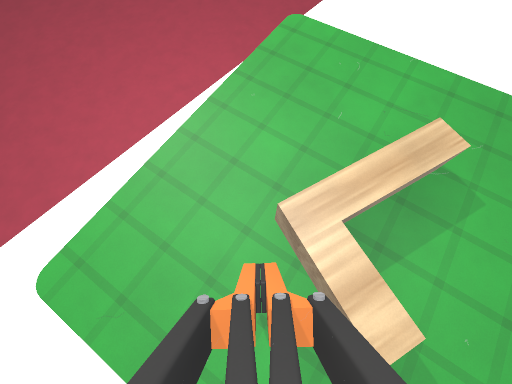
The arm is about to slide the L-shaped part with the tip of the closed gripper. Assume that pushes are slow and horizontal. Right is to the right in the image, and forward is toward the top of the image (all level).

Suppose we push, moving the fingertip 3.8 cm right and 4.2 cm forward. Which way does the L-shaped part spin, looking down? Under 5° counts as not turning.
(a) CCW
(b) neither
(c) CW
c

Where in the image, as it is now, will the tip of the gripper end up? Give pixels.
[316, 207]

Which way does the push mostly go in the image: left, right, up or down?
up

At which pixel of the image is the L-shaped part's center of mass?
[361, 215]
